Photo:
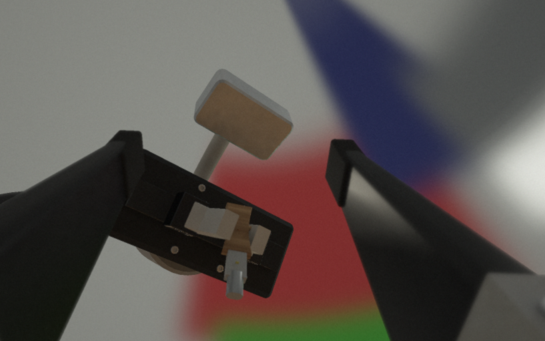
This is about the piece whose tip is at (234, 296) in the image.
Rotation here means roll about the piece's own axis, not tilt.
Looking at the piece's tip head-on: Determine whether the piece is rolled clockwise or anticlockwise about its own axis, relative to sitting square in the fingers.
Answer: anticlockwise
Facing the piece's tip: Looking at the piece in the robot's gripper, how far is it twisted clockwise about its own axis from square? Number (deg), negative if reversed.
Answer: -21
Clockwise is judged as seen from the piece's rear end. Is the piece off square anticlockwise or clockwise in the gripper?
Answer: clockwise
